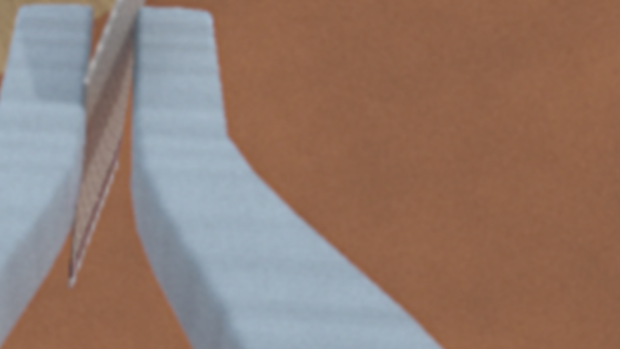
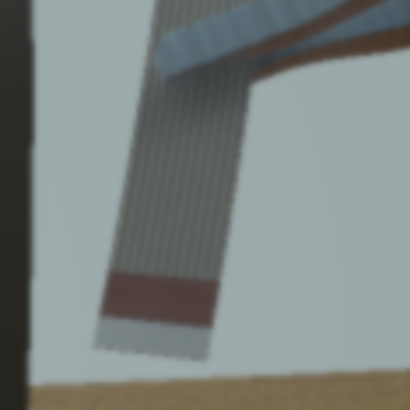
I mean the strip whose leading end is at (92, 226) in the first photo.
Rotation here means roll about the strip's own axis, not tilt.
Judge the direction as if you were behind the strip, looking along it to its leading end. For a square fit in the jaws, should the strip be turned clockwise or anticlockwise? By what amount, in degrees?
anticlockwise, 17 deg

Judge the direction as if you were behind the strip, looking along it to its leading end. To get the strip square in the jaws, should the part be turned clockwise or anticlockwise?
anticlockwise

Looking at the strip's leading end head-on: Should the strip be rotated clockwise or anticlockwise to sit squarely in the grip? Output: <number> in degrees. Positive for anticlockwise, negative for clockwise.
-17
